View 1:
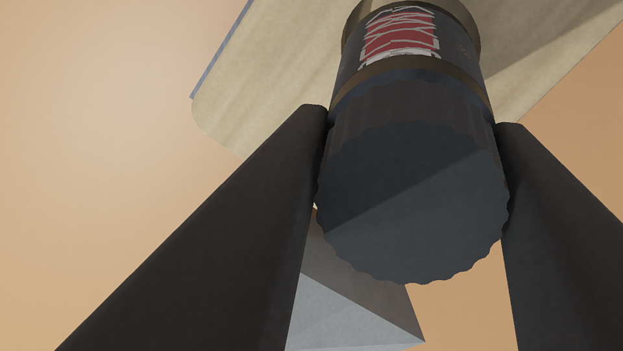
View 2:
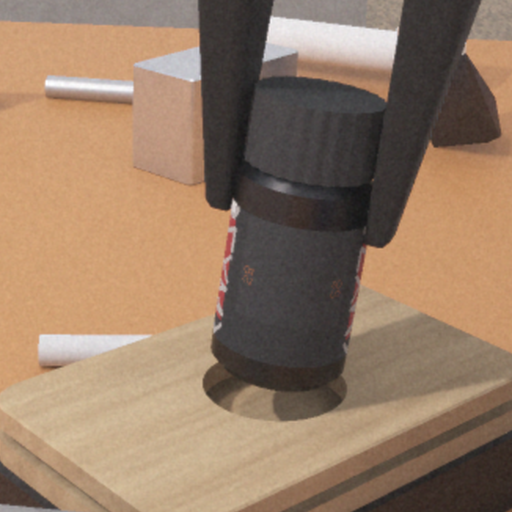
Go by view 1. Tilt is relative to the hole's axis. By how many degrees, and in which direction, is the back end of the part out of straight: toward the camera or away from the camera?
5°, toward the camera
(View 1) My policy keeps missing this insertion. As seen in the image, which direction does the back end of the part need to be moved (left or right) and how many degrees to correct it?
Left, 5 degrees
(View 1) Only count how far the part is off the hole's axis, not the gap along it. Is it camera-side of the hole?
No.
